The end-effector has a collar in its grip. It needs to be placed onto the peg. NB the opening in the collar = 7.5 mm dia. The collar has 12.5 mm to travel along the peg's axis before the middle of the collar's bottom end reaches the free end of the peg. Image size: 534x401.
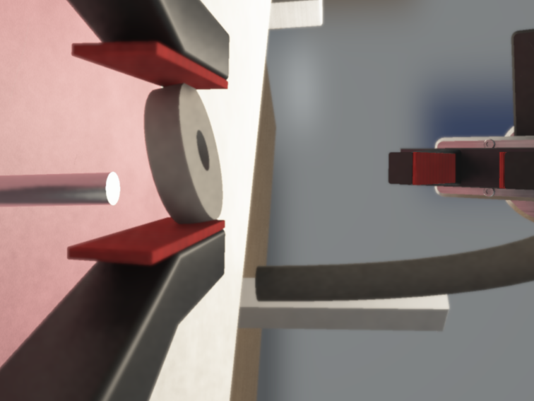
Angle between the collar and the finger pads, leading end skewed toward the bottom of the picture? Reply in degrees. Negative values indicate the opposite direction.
13.2

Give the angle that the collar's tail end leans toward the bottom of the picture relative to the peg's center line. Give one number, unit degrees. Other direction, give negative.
-10.1

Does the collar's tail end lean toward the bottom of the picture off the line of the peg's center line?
No

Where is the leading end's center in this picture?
x=170, y=157

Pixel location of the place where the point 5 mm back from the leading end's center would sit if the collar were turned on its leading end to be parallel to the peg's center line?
x=197, y=156

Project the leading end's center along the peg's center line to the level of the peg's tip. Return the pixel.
x=104, y=159

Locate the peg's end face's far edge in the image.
x=119, y=187

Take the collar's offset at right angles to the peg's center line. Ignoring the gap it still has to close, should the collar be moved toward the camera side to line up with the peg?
No

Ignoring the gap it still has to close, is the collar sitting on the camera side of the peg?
Yes

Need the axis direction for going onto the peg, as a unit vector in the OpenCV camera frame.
[-0.99, 0.03, 0.15]

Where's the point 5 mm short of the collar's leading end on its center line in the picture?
x=197, y=151

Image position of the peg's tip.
x=113, y=188

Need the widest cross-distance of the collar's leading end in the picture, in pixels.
138 px

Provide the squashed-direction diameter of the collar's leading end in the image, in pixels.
41 px

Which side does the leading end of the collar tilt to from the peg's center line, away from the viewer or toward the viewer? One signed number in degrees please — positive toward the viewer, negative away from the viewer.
0.2

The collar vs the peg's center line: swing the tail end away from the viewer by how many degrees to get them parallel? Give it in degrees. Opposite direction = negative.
-0.2
